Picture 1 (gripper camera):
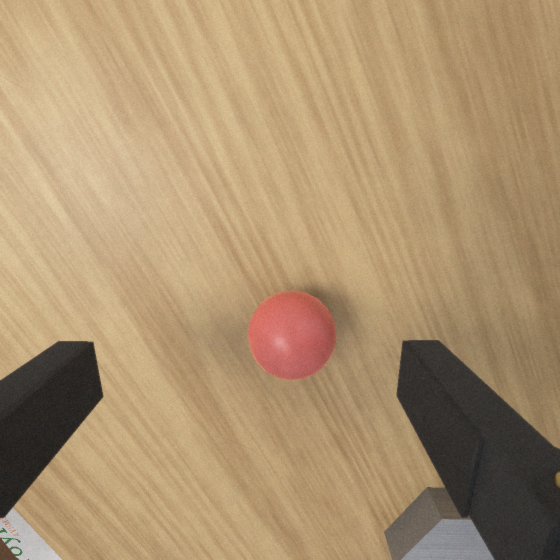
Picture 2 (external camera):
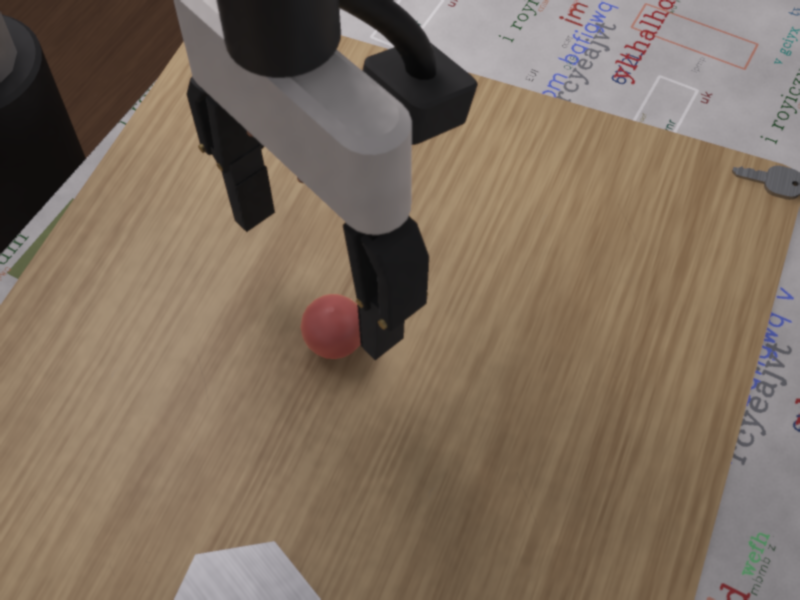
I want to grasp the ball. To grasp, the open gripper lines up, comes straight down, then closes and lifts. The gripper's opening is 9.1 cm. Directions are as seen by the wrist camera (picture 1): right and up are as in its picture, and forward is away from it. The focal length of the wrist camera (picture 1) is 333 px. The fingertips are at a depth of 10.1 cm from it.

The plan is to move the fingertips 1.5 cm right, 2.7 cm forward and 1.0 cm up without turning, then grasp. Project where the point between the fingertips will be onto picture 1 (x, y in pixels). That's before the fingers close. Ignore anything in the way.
(295, 324)

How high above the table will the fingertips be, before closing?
1.7 cm

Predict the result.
It's held firmly, and lifts cleanly.

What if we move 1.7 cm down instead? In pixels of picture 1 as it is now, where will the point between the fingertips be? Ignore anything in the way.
(248, 424)

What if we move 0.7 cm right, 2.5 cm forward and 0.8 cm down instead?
(274, 371)
